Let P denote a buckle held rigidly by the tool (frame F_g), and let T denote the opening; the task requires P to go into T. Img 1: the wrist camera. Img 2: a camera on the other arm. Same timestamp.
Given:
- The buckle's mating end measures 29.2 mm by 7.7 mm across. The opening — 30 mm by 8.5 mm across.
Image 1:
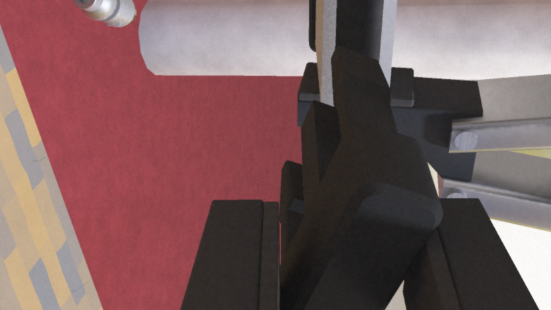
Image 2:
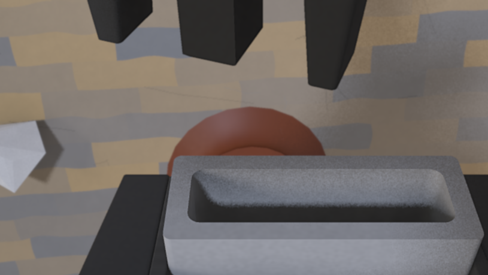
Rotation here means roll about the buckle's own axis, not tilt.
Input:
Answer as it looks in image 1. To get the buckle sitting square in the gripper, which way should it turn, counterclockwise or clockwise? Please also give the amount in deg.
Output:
counterclockwise, 21°
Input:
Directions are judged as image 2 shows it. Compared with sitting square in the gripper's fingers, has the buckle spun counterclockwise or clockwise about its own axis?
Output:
clockwise
